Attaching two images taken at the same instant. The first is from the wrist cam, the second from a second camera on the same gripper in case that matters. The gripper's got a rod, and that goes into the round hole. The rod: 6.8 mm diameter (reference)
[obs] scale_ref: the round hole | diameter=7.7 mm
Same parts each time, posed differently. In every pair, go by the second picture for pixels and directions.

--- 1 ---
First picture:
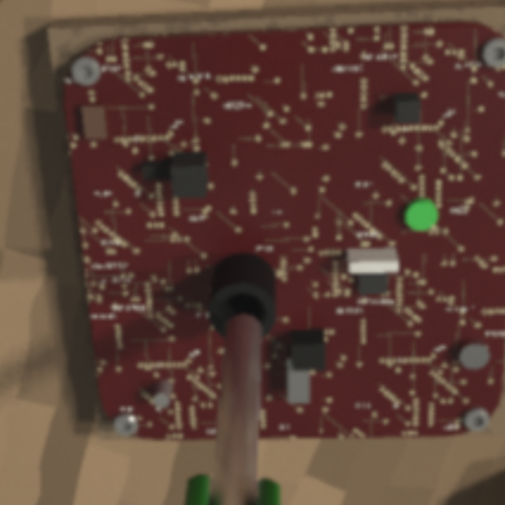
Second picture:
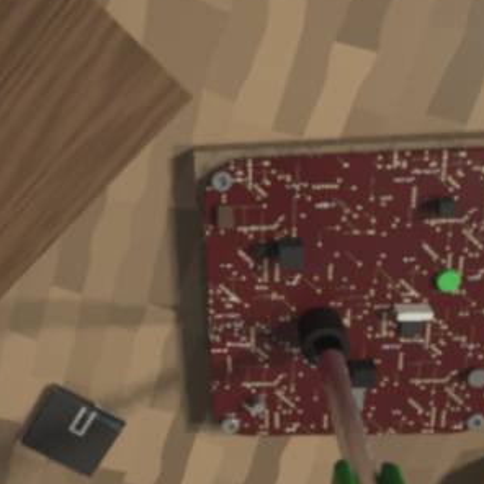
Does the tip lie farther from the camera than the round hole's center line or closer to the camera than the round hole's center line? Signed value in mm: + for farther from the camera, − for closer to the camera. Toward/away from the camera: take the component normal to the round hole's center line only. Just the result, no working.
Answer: 0

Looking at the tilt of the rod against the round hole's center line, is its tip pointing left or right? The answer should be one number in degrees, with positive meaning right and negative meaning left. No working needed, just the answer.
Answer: 0

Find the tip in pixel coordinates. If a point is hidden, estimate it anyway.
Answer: (330,360)

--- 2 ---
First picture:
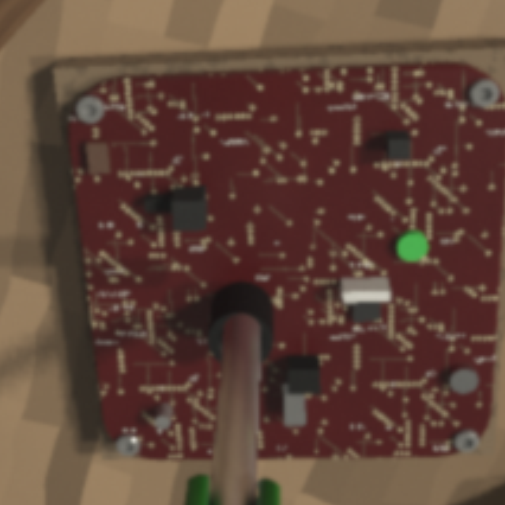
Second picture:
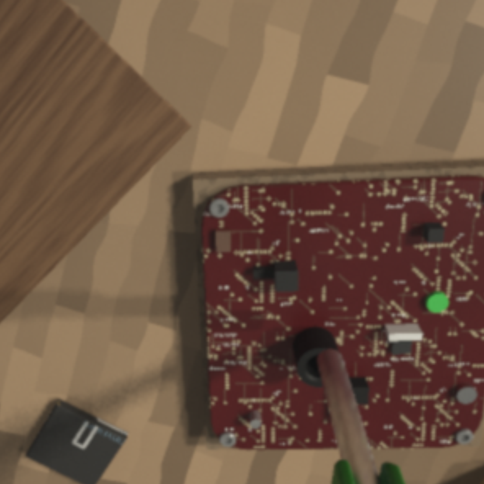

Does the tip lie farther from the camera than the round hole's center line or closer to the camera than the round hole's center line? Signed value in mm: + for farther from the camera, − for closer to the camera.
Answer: -9

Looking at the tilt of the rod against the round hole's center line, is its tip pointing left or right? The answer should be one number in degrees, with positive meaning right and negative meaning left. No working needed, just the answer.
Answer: 0

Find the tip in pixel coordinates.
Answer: (329,360)

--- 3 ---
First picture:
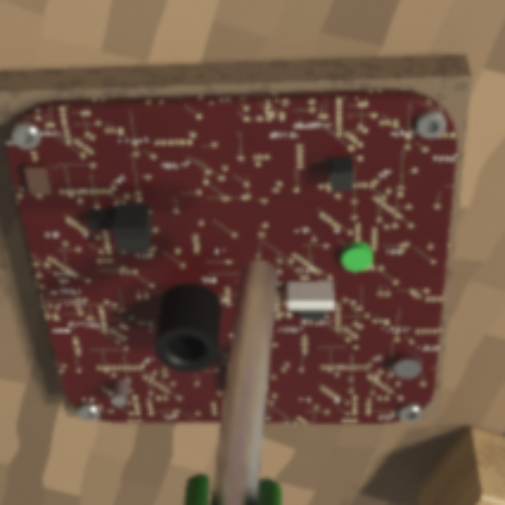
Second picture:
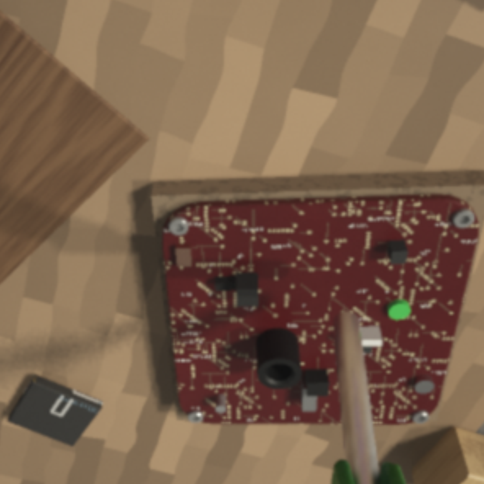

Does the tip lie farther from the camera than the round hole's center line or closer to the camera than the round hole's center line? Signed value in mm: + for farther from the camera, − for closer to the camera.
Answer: -26

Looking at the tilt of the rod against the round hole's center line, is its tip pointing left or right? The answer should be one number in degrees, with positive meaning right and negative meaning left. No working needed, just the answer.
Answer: 3

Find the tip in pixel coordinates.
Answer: (346,321)

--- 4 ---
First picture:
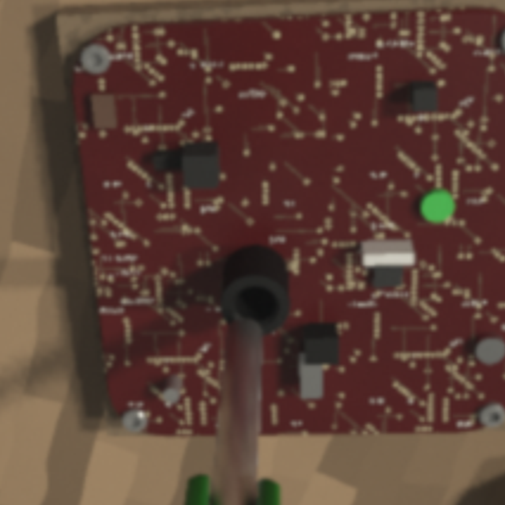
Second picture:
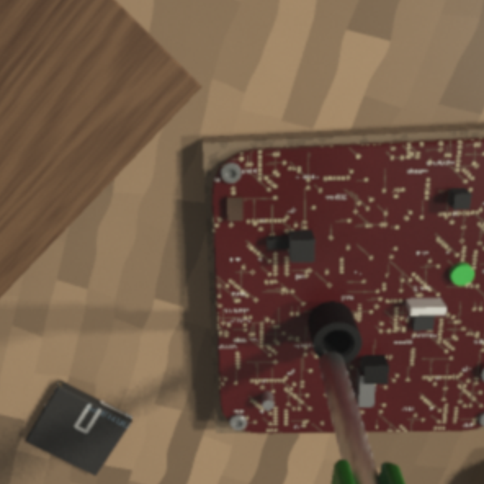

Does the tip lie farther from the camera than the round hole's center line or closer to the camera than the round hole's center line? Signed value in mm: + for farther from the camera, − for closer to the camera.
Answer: 3

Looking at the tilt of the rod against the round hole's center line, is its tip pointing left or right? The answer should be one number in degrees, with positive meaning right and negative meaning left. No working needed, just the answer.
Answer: 0

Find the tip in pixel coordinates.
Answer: (331,362)

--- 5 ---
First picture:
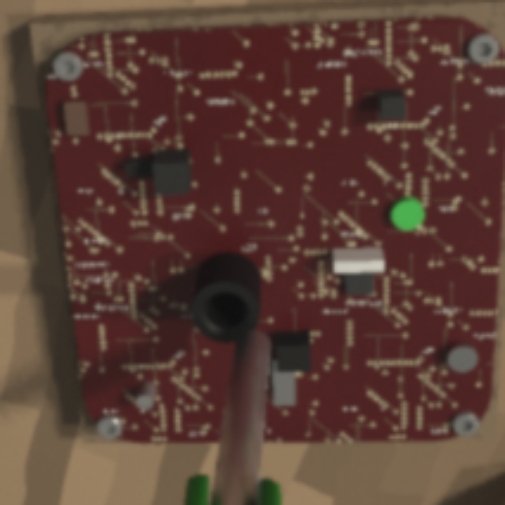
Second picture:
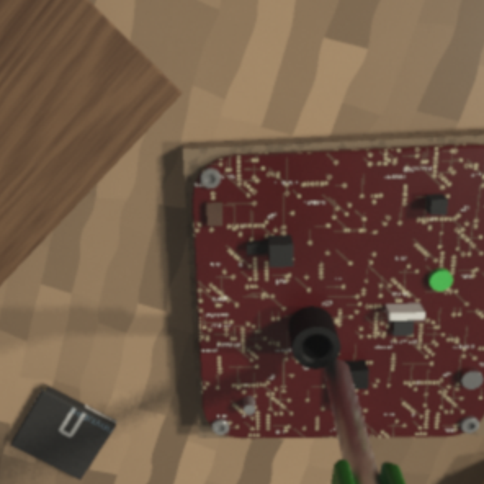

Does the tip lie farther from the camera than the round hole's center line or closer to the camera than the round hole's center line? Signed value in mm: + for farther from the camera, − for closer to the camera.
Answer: 6

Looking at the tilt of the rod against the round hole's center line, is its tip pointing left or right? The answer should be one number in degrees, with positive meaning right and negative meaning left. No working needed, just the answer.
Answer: 1

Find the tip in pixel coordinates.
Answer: (336,371)
